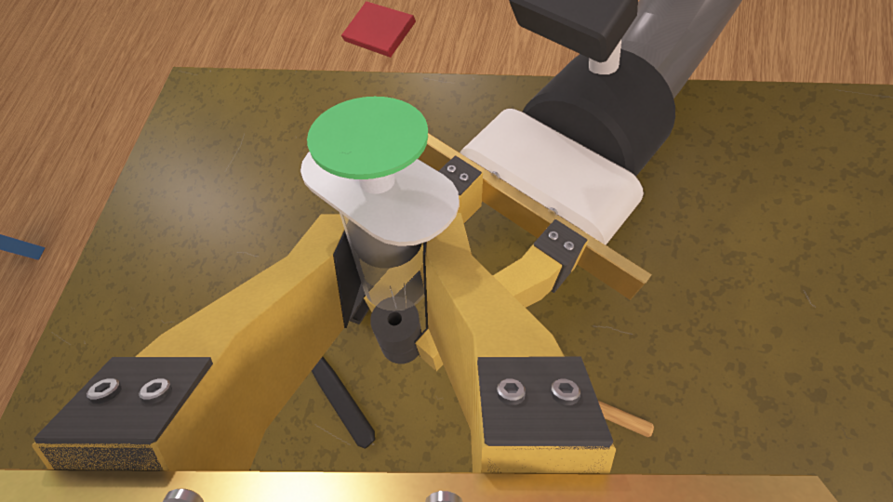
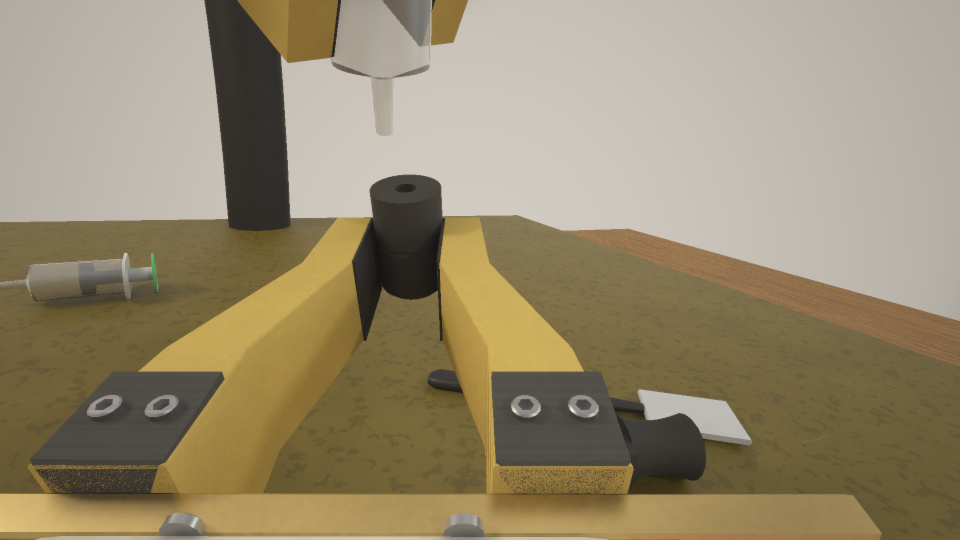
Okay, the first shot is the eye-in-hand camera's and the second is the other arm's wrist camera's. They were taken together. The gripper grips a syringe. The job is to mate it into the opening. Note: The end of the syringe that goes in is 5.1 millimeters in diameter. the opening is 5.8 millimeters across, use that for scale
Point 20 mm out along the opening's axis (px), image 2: [399, 112]
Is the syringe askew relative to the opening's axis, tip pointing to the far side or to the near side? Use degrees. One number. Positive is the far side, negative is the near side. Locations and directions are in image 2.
+5
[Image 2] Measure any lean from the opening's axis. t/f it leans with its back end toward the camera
true
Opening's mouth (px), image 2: [405, 188]
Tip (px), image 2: [384, 132]
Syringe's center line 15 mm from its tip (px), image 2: [381, 69]
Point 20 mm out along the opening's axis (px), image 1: [388, 298]
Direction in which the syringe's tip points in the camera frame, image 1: [0.03, 0.60, 0.80]
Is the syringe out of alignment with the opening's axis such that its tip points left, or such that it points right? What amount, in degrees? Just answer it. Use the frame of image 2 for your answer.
3° left
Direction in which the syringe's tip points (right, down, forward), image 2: [-0.07, 0.79, 0.61]
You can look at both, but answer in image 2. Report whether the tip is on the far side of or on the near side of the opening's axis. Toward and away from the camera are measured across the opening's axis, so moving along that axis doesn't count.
Near side
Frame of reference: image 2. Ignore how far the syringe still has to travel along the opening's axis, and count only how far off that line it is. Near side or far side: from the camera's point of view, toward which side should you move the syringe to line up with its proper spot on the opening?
Far side
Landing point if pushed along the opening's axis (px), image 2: [390, 191]
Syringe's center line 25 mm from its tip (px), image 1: [393, 267]
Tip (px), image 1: [401, 305]
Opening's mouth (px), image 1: [394, 318]
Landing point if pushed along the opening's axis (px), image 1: [404, 321]
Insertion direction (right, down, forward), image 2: [0.00, 0.84, 0.55]
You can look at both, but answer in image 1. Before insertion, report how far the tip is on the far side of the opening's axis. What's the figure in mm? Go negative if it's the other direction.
-2.2
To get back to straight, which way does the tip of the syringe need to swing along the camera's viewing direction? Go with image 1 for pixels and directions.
Away from the camera
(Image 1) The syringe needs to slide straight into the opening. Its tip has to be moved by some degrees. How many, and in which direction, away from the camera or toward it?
6 degrees, away from the camera.
